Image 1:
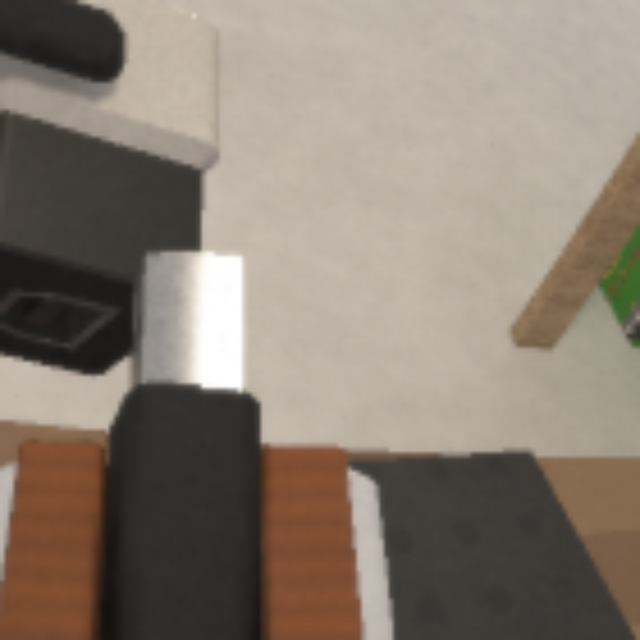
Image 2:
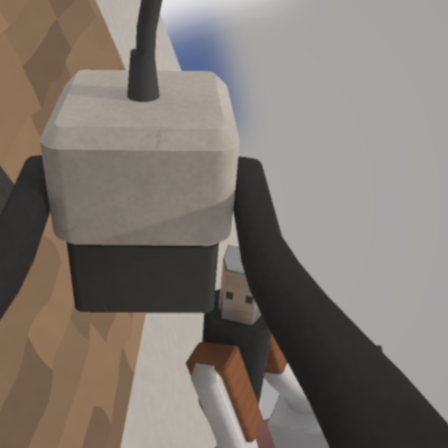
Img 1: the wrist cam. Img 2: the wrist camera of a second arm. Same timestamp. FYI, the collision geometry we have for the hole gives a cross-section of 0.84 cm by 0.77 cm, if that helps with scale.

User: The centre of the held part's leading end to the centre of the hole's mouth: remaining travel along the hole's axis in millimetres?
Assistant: 1.7 mm

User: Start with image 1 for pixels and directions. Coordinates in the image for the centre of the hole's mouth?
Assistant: [47, 318]

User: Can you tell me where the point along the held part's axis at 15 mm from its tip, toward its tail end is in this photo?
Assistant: [181, 450]

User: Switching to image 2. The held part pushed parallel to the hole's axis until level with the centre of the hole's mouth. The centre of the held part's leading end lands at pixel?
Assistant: [246, 252]

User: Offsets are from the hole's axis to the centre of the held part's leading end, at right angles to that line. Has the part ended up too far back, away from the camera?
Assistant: Yes

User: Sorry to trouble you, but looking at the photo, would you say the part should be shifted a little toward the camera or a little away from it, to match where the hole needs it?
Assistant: toward

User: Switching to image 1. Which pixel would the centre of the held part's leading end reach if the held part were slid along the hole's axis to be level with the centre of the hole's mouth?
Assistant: [185, 254]

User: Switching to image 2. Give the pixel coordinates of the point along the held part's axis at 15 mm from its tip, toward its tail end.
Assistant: [238, 320]

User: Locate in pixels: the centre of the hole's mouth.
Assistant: [146, 269]

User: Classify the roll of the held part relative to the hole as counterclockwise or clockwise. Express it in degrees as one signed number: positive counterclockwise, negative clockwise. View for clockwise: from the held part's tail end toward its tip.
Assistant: 17

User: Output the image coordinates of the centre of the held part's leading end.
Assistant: [246, 260]

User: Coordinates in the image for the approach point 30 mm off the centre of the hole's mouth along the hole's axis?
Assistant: [149, 383]

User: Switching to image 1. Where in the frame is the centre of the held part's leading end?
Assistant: [185, 272]

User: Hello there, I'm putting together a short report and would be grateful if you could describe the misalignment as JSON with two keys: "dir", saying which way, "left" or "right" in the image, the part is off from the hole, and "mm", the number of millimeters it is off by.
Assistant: {"dir": "right", "mm": 11.3}
